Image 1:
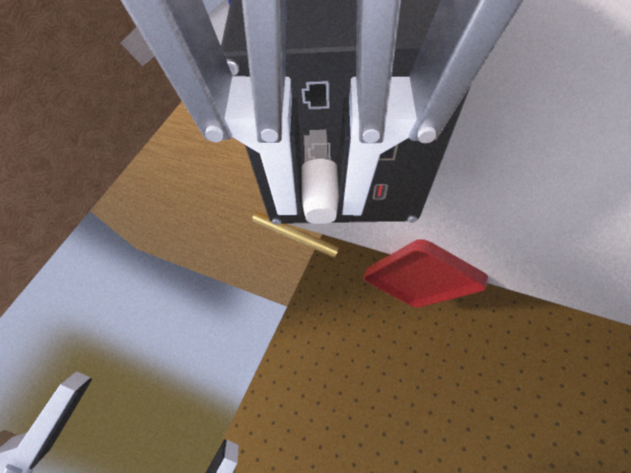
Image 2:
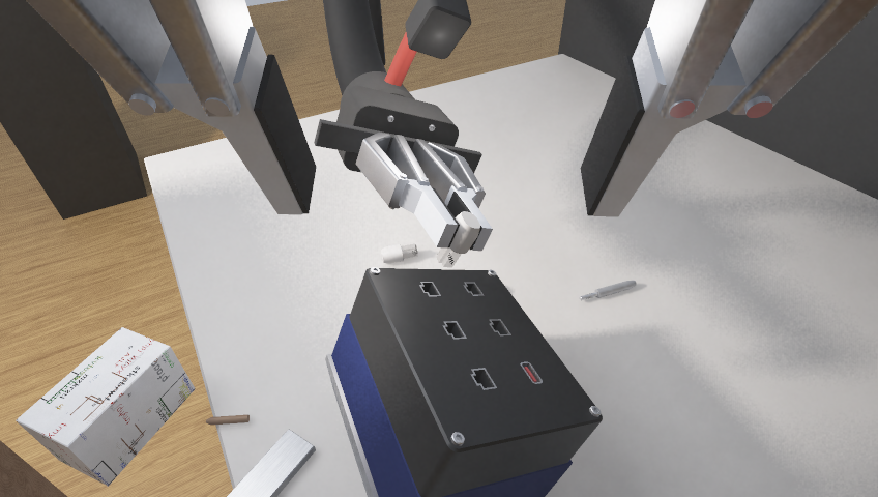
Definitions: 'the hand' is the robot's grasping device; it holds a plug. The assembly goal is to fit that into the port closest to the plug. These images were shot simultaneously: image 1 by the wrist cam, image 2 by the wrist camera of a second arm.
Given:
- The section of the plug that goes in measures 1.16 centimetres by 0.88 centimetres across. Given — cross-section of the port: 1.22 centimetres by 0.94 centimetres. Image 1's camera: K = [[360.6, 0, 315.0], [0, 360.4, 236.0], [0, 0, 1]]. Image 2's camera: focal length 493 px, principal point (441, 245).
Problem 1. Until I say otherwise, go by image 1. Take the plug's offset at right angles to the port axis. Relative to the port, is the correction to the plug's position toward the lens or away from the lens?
Toward the lens
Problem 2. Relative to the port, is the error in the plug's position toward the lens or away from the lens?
Away from the lens
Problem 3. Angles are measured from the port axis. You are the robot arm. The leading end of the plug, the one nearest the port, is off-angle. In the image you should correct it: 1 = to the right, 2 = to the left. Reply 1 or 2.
1
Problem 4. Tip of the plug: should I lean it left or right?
Right.
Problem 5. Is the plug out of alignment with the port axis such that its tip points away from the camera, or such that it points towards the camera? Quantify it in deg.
towards, 8°
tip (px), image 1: (317, 138)
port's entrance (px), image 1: (318, 95)
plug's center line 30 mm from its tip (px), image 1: (320, 205)
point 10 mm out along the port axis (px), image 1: (317, 112)
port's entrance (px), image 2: (430, 288)
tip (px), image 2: (444, 260)
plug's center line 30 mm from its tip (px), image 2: (467, 225)
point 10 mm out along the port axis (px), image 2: (436, 277)
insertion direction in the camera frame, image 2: [-0.35, 0.80, 0.49]
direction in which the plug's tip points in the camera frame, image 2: [-0.44, 0.71, 0.56]
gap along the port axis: 24 mm
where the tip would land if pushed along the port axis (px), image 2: (431, 289)
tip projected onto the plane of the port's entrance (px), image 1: (318, 97)
